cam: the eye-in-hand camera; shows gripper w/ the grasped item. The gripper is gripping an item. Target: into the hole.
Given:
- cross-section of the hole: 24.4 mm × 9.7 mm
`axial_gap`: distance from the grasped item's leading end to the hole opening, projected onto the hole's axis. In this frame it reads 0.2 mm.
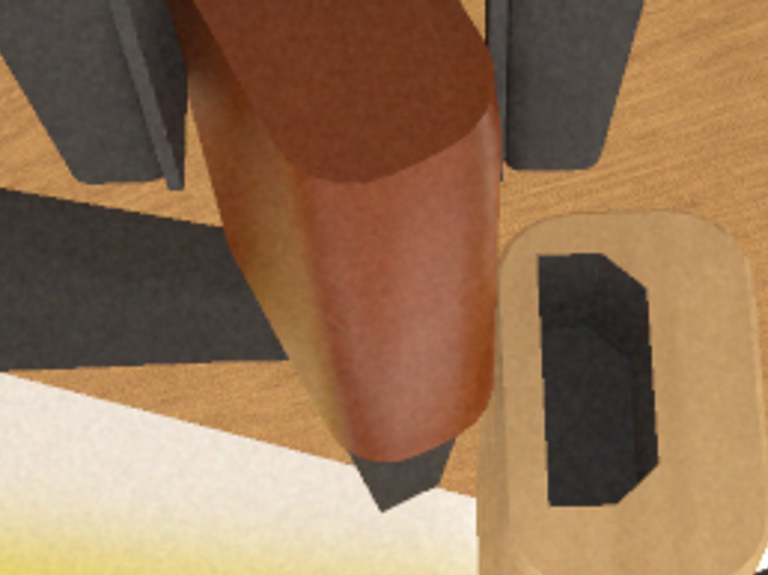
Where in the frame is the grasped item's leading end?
(367, 379)
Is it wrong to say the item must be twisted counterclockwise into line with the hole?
Yes
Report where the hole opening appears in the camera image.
(597, 376)
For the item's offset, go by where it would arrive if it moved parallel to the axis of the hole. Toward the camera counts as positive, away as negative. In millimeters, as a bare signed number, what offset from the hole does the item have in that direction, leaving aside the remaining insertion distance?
2
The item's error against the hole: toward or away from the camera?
Toward
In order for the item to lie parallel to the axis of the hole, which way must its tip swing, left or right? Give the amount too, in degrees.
left, 1°
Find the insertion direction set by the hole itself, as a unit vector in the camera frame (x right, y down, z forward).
[0.03, 0.26, 0.97]
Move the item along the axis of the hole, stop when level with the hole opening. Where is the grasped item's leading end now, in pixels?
(367, 380)
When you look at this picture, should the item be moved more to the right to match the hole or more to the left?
right
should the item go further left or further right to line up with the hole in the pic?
further right
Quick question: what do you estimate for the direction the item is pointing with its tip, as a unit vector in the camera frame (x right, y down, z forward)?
[0.06, 0.24, 0.97]
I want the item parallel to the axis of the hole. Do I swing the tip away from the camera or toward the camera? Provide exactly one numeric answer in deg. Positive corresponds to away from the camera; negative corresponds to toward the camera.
-1
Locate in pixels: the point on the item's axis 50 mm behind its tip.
(317, 7)
